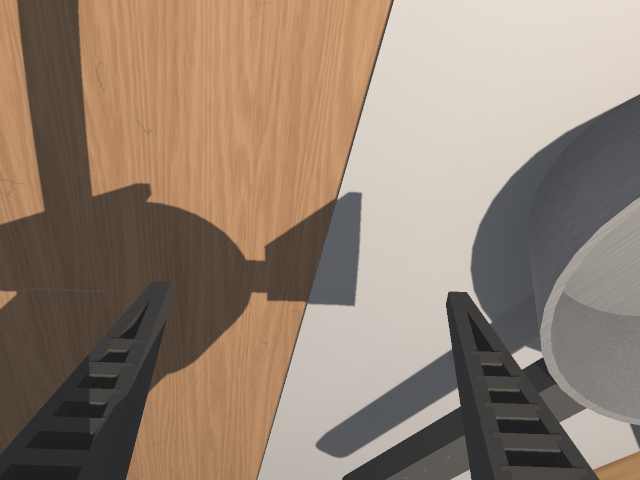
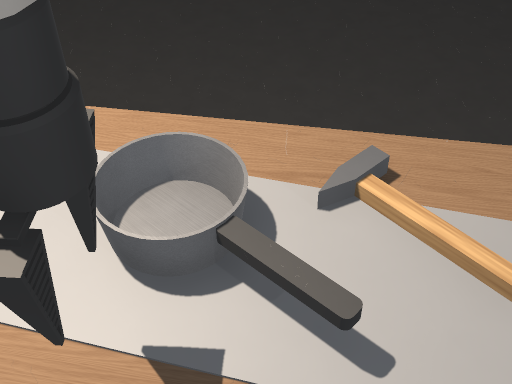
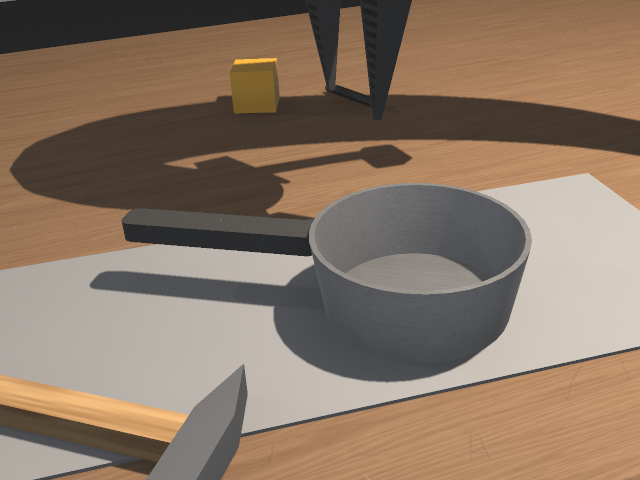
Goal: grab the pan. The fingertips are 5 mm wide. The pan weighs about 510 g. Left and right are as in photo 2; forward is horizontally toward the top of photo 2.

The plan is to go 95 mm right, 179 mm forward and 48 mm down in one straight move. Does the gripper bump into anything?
Yes
